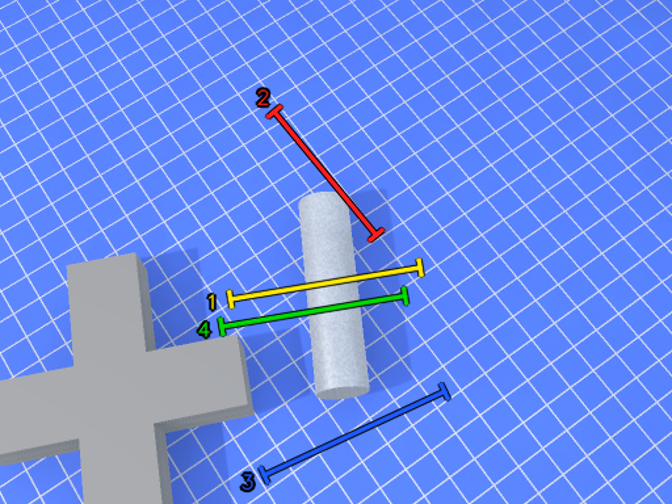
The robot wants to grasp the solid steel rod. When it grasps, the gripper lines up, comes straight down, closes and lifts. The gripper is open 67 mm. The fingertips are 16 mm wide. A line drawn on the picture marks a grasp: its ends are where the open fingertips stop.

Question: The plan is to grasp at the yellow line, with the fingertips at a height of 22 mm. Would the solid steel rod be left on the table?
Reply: Yes.
